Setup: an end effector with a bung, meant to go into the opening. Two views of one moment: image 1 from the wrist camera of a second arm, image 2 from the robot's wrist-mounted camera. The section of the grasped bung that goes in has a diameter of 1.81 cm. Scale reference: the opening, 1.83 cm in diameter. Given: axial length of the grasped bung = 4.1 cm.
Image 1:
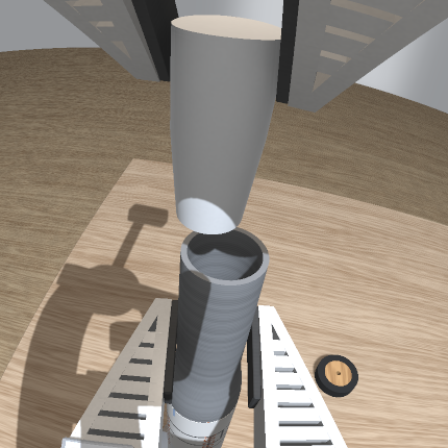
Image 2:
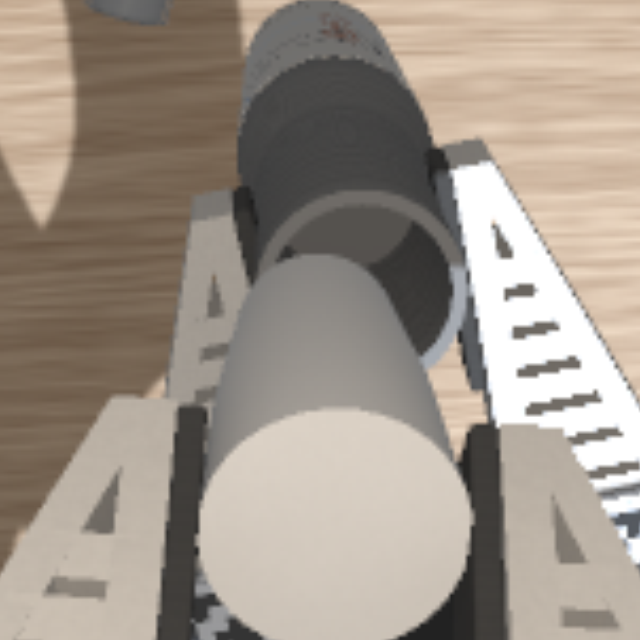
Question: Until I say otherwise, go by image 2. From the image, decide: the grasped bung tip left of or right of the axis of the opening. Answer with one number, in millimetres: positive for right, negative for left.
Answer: -5

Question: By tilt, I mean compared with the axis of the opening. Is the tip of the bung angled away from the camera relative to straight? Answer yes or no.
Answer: no

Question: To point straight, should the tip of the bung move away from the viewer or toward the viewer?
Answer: away

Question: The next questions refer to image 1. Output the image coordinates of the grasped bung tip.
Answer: (209, 212)

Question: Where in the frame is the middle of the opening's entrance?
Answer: (225, 252)

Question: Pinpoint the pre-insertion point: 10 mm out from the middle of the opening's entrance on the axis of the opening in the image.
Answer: (230, 219)

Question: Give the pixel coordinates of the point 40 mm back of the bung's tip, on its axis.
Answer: (230, 29)

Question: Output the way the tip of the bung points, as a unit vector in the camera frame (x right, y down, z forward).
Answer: [-0.09, 0.61, 0.79]

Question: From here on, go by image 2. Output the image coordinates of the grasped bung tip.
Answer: (316, 328)

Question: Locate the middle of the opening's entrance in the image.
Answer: (361, 293)

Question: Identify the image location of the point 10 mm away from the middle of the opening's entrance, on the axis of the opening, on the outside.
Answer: (367, 324)

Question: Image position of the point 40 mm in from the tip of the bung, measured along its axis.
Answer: (334, 530)

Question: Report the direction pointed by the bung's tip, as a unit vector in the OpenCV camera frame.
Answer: [0.00, -0.39, 0.92]

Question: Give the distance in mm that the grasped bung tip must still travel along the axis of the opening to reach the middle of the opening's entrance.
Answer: 11 mm

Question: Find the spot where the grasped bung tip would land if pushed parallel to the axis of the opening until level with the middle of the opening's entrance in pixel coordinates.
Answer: (313, 294)

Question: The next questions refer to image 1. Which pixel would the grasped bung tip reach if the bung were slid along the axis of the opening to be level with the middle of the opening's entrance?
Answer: (205, 248)

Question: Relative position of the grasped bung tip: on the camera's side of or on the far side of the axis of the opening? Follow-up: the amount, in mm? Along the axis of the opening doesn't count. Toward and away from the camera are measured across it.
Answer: Far side, 1 mm
